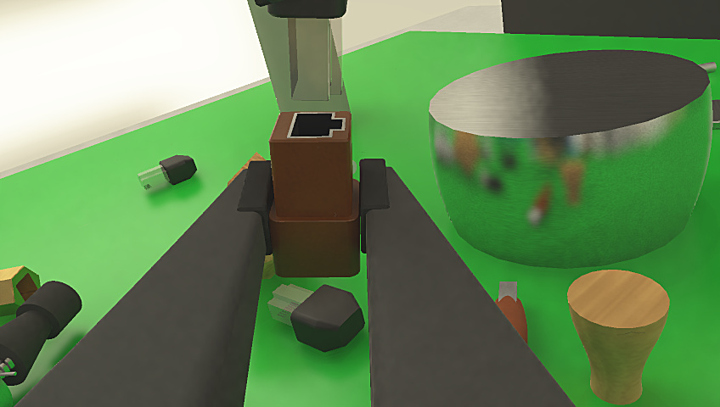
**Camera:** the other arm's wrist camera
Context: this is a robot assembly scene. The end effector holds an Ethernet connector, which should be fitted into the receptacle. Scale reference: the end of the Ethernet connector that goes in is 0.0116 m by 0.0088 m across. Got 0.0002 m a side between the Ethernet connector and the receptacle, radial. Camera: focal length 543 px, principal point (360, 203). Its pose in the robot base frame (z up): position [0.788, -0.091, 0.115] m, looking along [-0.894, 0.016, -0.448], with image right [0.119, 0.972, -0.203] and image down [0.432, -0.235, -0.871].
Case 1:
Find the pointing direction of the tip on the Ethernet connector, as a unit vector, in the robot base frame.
[-0.09, -0.21, -0.97]
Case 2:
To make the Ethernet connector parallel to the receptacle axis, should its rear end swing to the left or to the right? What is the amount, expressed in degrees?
1° left
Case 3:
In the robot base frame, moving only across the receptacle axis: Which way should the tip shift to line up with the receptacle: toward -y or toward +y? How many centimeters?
0.05 cm -y
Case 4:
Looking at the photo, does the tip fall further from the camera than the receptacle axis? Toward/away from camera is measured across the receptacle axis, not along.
yes
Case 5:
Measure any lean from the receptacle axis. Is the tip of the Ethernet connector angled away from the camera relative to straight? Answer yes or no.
yes
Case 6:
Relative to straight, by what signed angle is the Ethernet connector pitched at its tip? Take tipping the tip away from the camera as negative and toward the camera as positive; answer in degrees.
-2°
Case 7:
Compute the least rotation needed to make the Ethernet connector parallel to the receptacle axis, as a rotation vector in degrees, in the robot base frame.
[1, -2, 0]
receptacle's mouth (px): (312, 124)
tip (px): (312, 90)
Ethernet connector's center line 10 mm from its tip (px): (311, 36)
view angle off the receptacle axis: 69°
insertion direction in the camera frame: [0.01, 0.87, 0.49]
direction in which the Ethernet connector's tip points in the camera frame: [-0.02, 0.86, 0.52]
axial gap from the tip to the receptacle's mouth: 0.62 cm
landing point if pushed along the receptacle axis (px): (314, 121)
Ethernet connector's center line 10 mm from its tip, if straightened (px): (309, 35)
